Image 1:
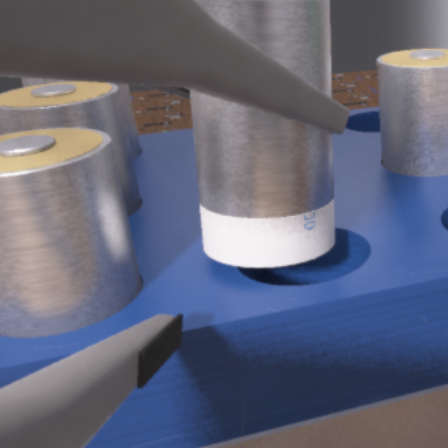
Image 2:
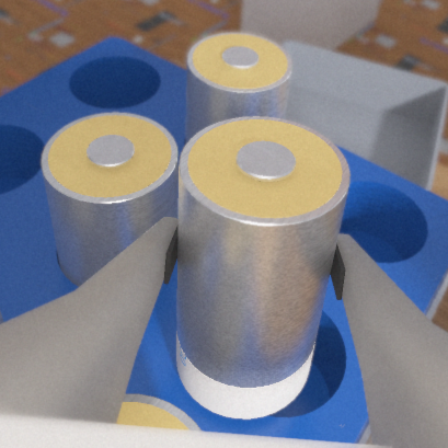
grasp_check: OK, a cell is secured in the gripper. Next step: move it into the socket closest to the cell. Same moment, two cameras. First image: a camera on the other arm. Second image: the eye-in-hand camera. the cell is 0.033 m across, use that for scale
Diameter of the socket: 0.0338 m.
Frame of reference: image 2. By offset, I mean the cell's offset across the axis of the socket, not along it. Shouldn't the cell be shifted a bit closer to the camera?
No
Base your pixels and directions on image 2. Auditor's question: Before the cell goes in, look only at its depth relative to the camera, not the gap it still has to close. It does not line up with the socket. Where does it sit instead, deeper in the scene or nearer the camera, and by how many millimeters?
Nearer the camera, 4.0 mm
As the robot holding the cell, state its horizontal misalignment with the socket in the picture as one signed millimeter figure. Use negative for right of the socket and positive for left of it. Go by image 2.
+8.9 mm
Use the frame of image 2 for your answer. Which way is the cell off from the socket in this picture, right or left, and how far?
Left, 8.9 mm
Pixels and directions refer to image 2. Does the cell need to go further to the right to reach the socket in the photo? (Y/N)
Y
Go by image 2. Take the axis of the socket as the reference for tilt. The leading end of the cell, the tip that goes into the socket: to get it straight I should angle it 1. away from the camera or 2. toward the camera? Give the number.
1
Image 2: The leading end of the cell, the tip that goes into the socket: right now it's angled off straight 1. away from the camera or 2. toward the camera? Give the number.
2
